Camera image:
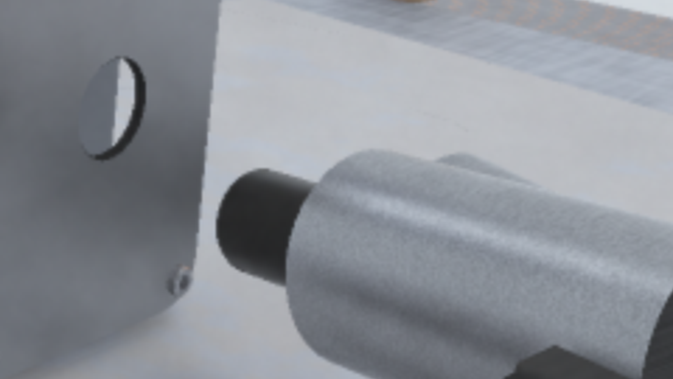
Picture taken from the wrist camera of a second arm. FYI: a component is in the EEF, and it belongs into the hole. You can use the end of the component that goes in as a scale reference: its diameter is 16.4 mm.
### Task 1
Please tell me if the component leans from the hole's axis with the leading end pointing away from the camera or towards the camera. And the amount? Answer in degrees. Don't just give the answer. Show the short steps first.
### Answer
If it were straight, the component would be seen about 60° from end-on
It's seen about 46° from end-on
Its rear end leans 60 - 46 = 14° towards the camera, so its leading end points away from the camera
Final answer: away, 14°

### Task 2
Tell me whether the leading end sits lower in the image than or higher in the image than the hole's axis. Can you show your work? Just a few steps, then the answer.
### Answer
Leading end at (253,219), hole at (112,108)
Gap along the axis ≈ 31.2 mm
Pushed straight in, it lands at (97,161)
Its miss has a component of 54.9 px down in the image
Scale that way ≈ 5.92 px/mm
Offset = 54.9 / 5.92 = 9.3 mm
Final answer: lower

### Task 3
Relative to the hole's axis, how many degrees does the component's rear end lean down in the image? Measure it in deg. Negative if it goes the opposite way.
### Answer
-2

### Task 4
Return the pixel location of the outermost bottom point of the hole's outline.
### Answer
(96,157)

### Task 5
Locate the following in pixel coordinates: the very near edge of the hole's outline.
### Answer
(83,97)

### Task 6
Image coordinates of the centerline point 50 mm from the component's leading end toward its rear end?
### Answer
(528,311)

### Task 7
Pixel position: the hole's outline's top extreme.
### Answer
(129,60)

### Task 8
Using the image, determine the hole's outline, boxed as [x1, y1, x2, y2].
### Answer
[79, 58, 144, 158]

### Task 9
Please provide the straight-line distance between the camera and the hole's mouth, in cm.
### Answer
27.6 cm

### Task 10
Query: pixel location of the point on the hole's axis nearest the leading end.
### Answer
(269,161)
